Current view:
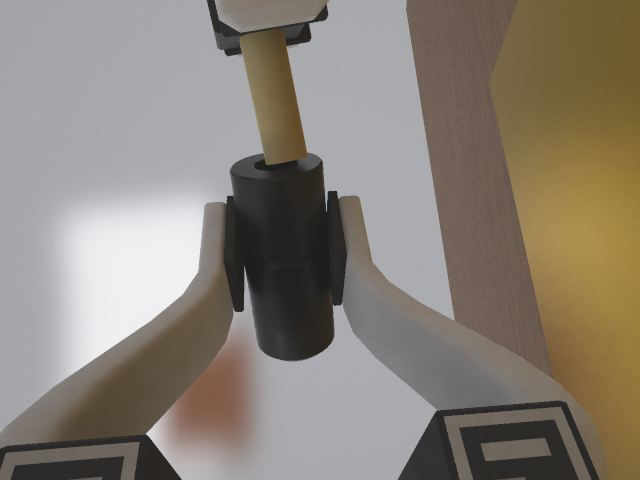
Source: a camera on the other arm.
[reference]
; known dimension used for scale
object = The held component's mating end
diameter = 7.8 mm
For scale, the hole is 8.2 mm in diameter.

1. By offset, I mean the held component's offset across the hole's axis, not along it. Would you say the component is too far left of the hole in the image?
No

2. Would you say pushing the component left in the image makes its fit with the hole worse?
No

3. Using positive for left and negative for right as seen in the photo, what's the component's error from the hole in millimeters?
-2 mm

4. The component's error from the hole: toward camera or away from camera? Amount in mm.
Toward camera, 2 mm.

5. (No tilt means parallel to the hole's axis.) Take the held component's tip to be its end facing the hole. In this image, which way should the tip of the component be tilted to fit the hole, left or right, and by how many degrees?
Left, 6 degrees

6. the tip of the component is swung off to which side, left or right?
right

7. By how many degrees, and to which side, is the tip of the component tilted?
6° to the right

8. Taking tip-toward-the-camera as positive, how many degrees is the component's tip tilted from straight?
13 degrees

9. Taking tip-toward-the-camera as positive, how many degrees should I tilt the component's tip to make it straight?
-13 degrees

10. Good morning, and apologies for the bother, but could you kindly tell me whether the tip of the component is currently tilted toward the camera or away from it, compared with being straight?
Toward
